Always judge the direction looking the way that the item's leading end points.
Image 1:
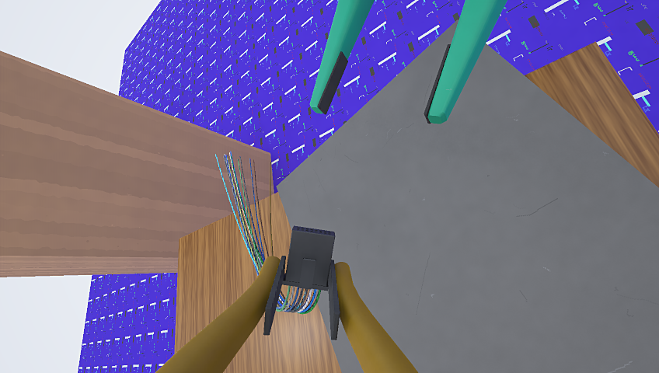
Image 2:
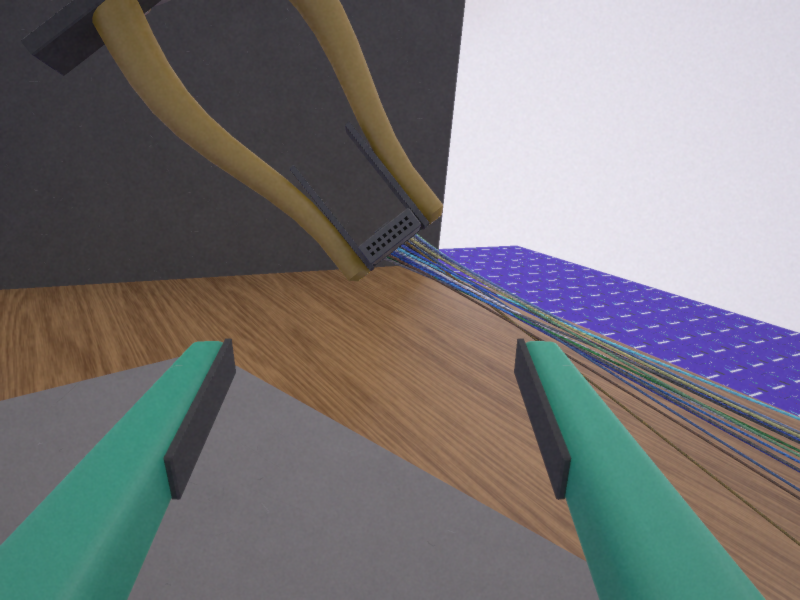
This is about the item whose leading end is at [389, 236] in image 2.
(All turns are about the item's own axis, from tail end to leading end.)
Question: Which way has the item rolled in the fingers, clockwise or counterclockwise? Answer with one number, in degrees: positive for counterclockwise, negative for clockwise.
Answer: 0
